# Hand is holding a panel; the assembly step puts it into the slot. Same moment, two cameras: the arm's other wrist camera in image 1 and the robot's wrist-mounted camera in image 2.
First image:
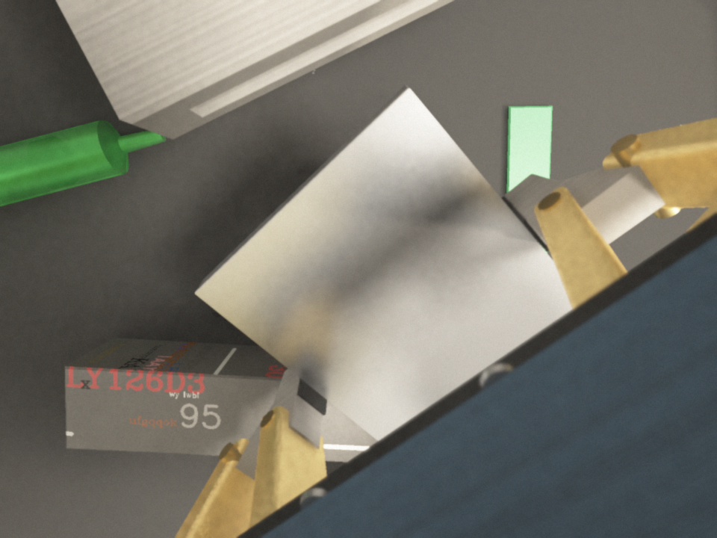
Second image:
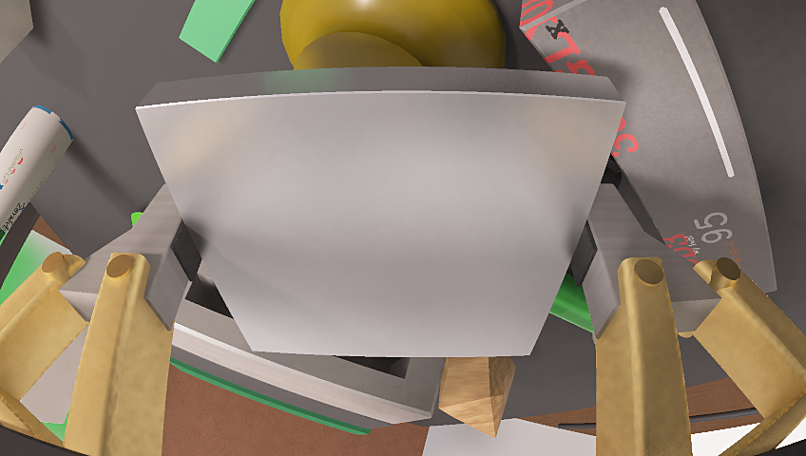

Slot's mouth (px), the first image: (335, 44)
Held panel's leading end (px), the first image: (293, 195)
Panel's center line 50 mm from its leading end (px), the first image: (438, 337)
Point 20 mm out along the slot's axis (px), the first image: (375, 132)
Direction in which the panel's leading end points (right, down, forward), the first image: [-0.68, -0.66, -0.32]
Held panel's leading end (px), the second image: (389, 344)
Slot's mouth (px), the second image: (297, 327)
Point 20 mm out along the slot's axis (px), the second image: (301, 307)
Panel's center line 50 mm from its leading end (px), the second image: (377, 175)
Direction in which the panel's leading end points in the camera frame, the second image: [0.01, 0.69, 0.73]
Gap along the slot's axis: 2.5 cm
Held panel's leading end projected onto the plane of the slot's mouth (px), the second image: (369, 361)
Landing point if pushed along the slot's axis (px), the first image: (239, 87)
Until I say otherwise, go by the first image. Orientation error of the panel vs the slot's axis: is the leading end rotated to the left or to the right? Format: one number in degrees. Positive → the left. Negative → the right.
+19
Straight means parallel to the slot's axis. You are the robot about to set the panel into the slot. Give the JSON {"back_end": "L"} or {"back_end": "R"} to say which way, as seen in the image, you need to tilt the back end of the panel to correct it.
{"back_end": "L"}
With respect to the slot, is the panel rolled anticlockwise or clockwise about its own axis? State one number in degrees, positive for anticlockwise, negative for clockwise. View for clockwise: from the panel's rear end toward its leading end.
+12
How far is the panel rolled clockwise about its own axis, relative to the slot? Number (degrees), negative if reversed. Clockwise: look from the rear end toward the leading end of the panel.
-12
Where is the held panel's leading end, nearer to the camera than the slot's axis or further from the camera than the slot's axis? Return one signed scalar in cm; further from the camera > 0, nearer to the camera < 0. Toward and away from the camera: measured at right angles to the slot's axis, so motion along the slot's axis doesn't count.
-0.3
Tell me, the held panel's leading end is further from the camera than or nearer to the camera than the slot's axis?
Nearer
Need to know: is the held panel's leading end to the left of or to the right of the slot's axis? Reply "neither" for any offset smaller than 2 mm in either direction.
Left
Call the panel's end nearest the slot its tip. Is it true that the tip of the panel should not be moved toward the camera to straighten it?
Yes
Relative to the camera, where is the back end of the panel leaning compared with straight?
Away from the camera
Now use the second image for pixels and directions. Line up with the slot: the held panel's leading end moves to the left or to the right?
Left
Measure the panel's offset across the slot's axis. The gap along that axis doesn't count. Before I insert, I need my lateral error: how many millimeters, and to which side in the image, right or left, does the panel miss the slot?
21 mm, right
